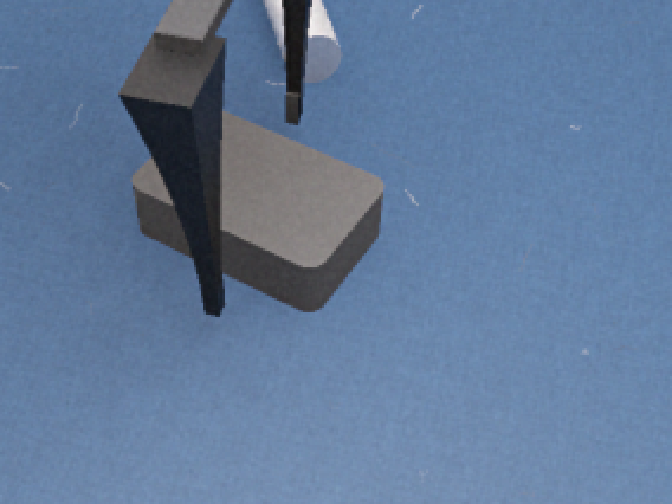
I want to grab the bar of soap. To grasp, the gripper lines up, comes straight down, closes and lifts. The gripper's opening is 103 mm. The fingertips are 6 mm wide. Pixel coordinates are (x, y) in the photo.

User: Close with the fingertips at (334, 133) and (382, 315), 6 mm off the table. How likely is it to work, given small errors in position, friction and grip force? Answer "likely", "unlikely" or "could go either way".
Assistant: unlikely
